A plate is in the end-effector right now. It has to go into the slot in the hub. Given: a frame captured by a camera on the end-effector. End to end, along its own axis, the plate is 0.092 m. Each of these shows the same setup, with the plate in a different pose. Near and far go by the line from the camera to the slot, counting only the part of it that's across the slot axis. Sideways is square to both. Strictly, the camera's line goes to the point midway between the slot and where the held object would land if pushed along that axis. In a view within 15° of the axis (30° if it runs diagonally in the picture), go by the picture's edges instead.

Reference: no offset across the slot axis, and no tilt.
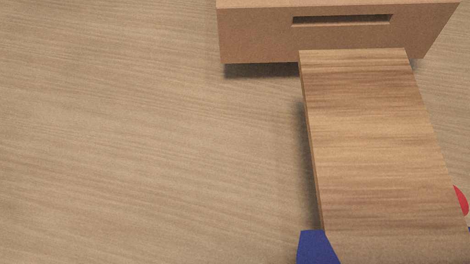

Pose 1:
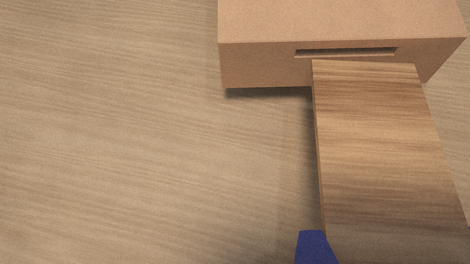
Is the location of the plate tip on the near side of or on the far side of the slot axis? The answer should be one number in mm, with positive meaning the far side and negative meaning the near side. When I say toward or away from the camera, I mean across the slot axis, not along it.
3.8
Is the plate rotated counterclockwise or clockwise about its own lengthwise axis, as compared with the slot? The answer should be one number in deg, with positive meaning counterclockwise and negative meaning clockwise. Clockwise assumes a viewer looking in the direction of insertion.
0
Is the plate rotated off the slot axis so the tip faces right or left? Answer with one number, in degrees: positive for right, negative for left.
0
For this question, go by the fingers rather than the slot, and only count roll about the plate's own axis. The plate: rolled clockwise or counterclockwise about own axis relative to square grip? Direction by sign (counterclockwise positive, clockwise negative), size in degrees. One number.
0
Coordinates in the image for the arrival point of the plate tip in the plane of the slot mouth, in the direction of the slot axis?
(358, 55)
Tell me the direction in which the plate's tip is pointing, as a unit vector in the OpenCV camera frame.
[0.08, -0.81, 0.58]
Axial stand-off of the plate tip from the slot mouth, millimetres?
4.6 mm

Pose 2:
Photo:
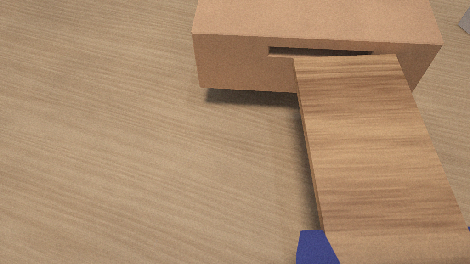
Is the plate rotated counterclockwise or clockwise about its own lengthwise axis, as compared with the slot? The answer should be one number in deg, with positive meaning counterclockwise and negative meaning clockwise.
0
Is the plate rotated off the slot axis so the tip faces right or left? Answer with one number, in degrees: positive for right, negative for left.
-7
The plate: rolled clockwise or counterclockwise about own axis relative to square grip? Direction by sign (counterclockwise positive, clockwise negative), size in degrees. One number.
0
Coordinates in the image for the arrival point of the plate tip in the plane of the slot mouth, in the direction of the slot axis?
(342, 54)
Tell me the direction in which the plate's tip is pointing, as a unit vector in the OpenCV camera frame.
[-0.04, -0.83, 0.55]
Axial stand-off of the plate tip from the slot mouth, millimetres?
2.5 mm

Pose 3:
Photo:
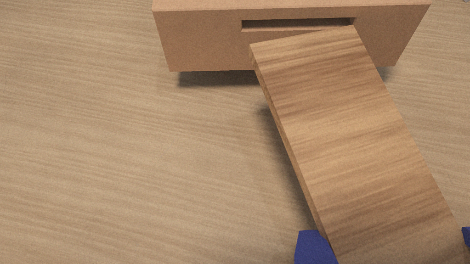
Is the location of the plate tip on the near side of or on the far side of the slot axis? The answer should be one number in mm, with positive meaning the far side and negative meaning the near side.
-2.3
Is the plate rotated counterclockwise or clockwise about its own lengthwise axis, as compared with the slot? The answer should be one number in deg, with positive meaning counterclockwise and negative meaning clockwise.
-10
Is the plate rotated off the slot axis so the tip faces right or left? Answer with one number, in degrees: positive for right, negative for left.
-14
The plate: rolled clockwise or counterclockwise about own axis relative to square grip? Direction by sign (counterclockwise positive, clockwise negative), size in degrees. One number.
-12
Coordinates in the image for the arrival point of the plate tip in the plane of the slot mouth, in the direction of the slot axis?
(298, 19)
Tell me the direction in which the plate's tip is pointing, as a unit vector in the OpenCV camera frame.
[-0.32, -0.90, 0.29]
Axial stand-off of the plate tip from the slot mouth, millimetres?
8.3 mm

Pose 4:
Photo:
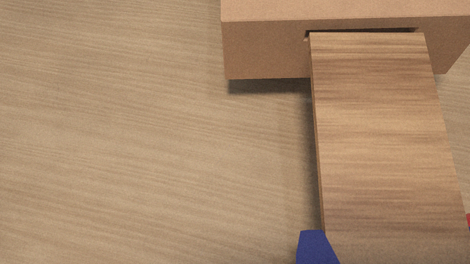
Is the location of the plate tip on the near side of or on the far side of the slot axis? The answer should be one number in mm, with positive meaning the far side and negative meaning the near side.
-2.2
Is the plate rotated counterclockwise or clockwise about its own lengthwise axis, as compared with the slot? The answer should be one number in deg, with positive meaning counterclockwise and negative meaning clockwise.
0
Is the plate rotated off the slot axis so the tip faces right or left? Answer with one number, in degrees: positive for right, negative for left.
5
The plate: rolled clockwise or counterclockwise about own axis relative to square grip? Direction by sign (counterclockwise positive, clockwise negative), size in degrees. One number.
0
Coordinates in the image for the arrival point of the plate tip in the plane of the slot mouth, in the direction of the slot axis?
(362, 28)
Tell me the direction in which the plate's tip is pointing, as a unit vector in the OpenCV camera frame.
[0.02, -0.93, 0.37]
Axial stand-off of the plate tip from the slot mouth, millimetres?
3.3 mm

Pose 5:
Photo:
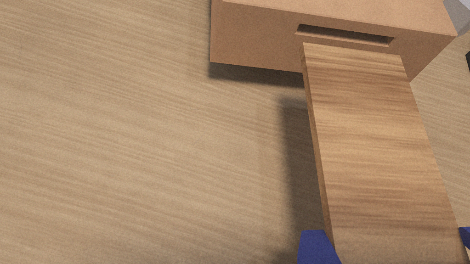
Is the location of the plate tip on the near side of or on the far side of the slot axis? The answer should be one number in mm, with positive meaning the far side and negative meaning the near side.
0.0
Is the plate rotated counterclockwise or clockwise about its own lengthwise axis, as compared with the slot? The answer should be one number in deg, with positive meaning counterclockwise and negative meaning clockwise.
0
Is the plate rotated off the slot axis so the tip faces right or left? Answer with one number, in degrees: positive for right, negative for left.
0
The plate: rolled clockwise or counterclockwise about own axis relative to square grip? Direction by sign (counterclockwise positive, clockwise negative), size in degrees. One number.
-12
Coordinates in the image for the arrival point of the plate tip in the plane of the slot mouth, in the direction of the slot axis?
(345, 35)
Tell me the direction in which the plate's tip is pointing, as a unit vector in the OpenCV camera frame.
[-0.02, -0.87, 0.50]
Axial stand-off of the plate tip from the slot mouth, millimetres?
8.4 mm

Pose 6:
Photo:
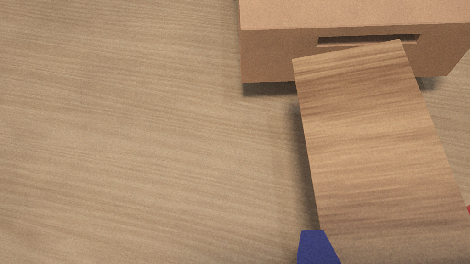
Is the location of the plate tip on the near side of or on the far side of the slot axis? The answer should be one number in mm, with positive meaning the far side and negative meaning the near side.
-6.5
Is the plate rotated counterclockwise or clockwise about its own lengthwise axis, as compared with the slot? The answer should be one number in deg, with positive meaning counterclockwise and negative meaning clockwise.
12
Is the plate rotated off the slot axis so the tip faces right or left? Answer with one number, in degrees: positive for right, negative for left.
-1
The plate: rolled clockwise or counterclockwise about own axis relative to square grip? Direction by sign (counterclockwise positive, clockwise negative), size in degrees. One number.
12
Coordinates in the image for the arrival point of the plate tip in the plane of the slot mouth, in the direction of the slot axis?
(340, 37)
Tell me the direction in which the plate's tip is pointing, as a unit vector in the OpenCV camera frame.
[-0.05, -0.86, 0.50]
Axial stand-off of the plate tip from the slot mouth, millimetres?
7.3 mm

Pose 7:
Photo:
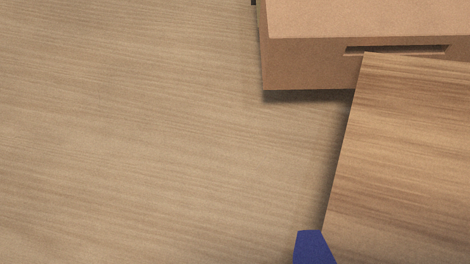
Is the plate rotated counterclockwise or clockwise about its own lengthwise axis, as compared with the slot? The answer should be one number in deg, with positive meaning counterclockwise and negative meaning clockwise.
11
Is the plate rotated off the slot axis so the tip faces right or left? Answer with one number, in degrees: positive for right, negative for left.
17
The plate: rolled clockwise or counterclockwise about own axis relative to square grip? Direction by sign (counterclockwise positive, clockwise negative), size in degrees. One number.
10
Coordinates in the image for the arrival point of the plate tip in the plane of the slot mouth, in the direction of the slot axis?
(413, 45)
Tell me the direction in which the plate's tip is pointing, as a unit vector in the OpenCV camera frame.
[0.35, -0.81, 0.47]
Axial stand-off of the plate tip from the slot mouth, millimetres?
7.4 mm
